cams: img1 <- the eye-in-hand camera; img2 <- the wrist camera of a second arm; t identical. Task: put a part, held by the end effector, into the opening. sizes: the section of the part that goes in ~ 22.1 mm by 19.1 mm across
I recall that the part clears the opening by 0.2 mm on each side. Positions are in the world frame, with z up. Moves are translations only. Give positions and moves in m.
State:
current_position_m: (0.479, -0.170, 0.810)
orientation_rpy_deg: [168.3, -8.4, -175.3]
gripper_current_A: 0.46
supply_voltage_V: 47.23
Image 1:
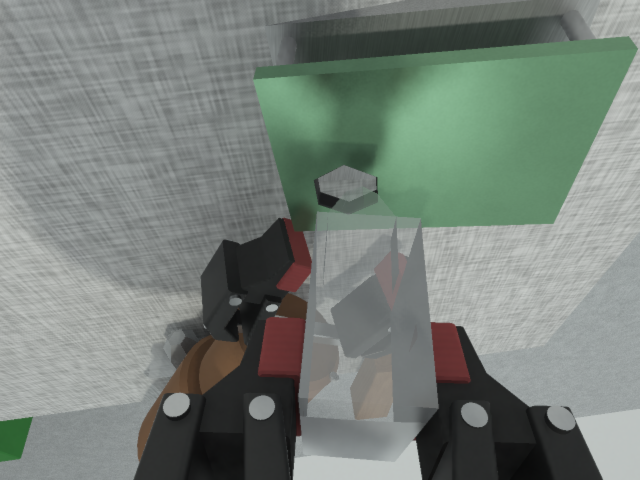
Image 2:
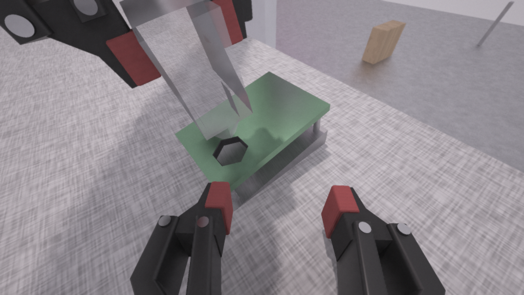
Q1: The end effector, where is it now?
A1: (0.479, -0.170, 0.810)
